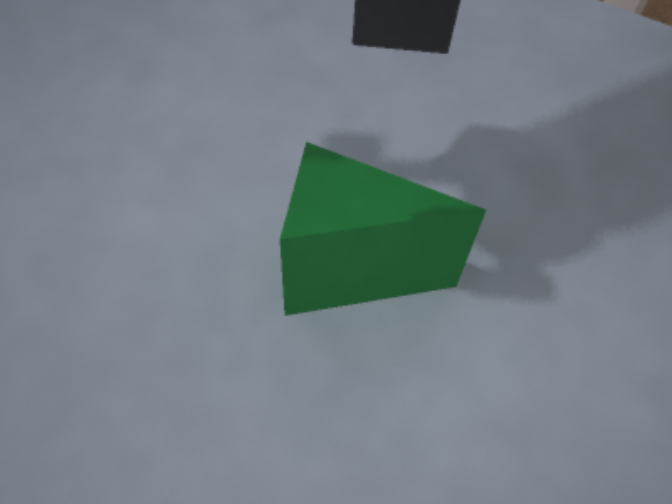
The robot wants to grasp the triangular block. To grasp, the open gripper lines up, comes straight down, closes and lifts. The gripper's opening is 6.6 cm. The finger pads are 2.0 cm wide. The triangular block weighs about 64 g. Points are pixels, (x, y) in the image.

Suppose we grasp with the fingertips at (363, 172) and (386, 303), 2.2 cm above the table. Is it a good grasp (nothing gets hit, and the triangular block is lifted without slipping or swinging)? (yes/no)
yes
